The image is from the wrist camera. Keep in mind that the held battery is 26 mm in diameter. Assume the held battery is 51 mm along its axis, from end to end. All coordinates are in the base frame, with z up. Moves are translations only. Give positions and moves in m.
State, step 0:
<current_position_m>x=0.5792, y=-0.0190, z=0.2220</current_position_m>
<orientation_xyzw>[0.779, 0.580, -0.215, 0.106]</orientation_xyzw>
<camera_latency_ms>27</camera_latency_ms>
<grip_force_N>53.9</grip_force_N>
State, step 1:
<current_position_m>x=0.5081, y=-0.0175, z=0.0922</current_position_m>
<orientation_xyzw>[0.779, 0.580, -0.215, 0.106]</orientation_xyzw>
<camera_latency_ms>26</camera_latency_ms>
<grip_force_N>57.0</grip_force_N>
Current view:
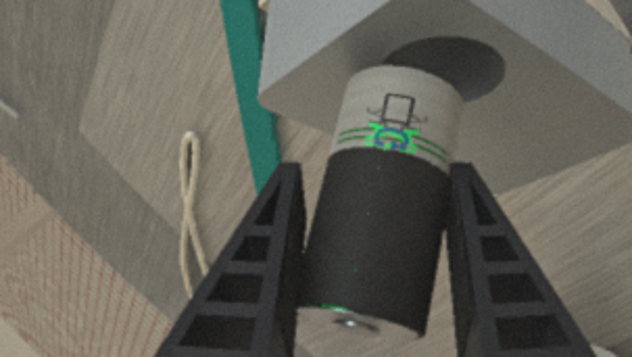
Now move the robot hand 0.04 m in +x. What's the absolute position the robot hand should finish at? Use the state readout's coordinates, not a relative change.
x=0.5481, y=-0.0175, z=0.0922
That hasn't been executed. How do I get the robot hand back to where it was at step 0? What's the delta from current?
x=0.0711, y=-0.0015, z=0.1298
